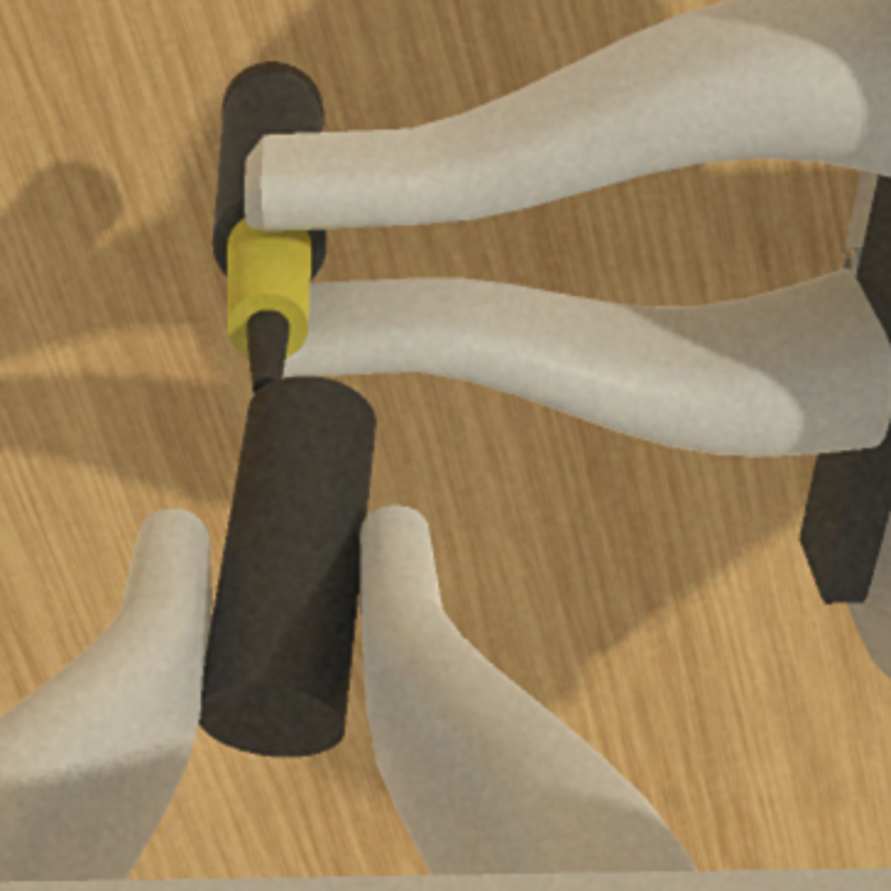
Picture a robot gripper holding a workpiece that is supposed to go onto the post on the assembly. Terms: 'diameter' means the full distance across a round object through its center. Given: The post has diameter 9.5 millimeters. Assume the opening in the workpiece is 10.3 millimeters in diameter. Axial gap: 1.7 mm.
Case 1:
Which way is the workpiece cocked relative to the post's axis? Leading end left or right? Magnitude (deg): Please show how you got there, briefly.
Leading end at [312, 416]
30 mm back along its center line: [276, 680]
If it were straight, that would be at [316, 632]
The difference has a component of 39.9 px left
At about 11.73 px/mm, that's 39.9 / 11.73 = 3.4 mm
Its rear end leans asin(3.4 / 30) = 7° that way, so its leading end points right
Final answer: Right, 7°
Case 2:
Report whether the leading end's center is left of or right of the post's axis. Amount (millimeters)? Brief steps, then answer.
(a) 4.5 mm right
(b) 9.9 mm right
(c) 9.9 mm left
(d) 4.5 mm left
Leading end at [312, 416], post at [266, 389]
Gap along the axis ≈ 1.7 mm
Pushed straight on, it lands at [312, 406]
Its miss has a component of 45.6 px right
Scale that way ≈ 10.04 px/mm
Offset = 45.6 / 10.04 = 4.5 mm
Final answer: a
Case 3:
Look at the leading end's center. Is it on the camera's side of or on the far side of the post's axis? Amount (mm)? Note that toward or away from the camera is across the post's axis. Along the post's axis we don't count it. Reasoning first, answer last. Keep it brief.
Leading end at [312, 416], post at [266, 389]
Gap along the axis ≈ 1.7 mm
Pushed straight on, it lands at [312, 406]
Its miss has a component of 17.4 px away from the camera
Scale that way ≈ 8.15 px/mm
Offset = 17.4 / 8.15 = 2.1 mm
Final answer: Far side, 2.1 mm
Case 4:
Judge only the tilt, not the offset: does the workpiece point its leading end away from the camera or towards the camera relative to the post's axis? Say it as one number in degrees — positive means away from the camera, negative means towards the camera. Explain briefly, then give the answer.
If it were straight, the workpiece would be seen about 37° from end-on
It's seen about 50° from end-on
Its rear end leans 50 - 37 = 13° away from the camera, so its leading end points towards the camera
Final answer: -13
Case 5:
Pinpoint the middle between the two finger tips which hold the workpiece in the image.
[285, 566]
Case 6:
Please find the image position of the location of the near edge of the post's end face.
[266, 377]
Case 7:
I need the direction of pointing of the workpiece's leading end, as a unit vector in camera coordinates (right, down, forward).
[0.10, -0.81, 0.58]
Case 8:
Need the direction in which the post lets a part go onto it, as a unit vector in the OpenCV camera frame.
[-0.02, -0.65, 0.76]
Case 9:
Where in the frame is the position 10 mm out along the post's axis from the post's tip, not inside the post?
[265, 451]
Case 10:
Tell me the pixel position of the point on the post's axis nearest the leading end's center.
[266, 399]
